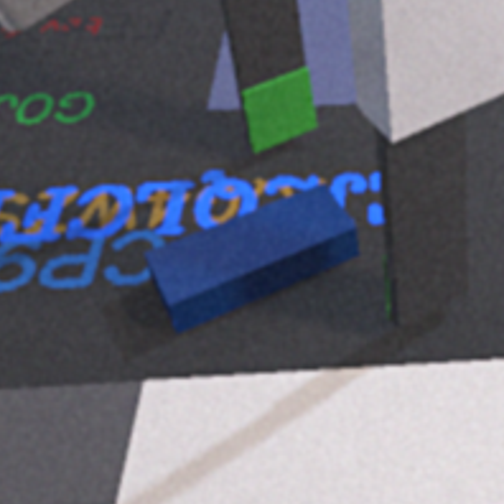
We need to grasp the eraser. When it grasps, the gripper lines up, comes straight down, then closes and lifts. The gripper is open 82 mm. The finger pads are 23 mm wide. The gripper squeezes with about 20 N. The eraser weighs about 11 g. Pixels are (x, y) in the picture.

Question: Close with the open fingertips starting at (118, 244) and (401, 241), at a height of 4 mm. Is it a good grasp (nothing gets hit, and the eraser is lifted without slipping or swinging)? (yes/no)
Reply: yes
